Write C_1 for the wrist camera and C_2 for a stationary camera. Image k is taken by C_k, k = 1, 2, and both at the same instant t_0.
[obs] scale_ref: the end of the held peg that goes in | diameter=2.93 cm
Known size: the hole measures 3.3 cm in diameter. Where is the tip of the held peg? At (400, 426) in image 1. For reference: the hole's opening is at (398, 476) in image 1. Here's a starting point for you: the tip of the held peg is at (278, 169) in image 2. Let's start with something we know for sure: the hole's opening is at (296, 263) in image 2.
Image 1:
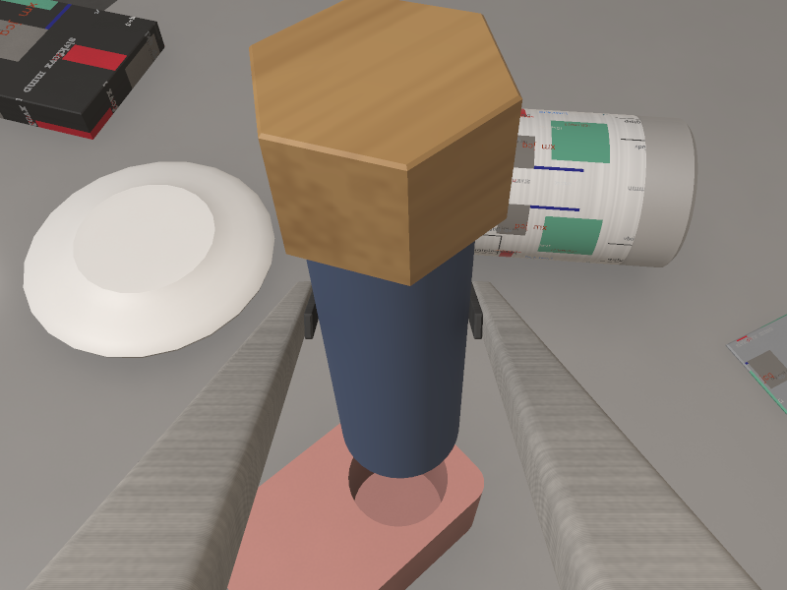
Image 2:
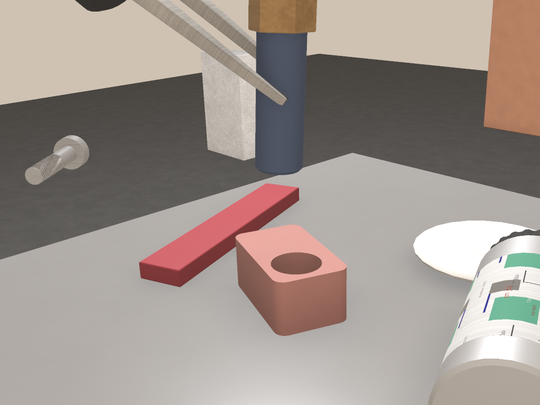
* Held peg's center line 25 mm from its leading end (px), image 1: (397, 375)
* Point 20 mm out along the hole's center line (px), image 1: (398, 453)
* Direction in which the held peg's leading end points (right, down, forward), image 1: [0.04, 0.60, 0.80]
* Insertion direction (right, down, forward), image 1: [0.00, 0.56, 0.83]
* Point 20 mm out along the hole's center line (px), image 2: (295, 234)
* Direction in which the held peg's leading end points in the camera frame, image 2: [-0.02, 0.94, 0.33]
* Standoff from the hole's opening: 0.0624 m
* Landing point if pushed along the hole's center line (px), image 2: (282, 261)
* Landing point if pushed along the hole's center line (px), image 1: (399, 505)
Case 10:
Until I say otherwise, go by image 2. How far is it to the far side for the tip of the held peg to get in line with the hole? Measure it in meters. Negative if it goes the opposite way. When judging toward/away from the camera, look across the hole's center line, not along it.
-0.0029
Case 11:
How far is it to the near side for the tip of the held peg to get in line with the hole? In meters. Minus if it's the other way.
0.0029
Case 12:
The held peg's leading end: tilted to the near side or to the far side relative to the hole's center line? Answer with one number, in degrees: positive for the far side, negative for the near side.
-1
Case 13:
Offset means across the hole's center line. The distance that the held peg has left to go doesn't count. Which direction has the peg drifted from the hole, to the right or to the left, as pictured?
It has drifted to the left.
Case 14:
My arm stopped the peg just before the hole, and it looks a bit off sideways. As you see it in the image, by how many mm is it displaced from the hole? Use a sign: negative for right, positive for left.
+9.1 mm
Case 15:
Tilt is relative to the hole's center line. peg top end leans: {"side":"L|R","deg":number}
{"side":"R","deg":3}
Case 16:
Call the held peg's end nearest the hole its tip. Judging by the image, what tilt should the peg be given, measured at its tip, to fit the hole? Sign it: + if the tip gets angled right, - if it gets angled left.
3°
